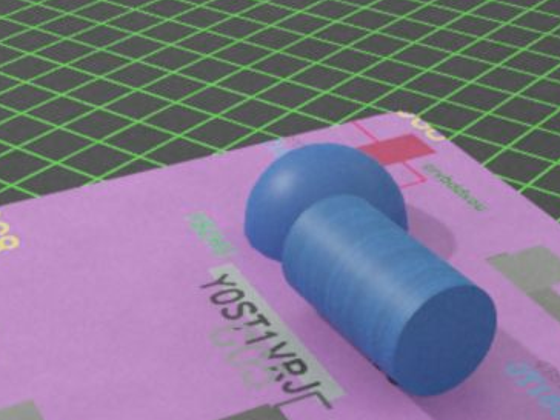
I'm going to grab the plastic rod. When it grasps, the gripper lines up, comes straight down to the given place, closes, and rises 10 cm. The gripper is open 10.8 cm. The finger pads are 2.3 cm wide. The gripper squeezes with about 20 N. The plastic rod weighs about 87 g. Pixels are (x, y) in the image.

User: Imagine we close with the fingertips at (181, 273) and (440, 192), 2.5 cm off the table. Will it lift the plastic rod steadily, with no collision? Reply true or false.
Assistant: true
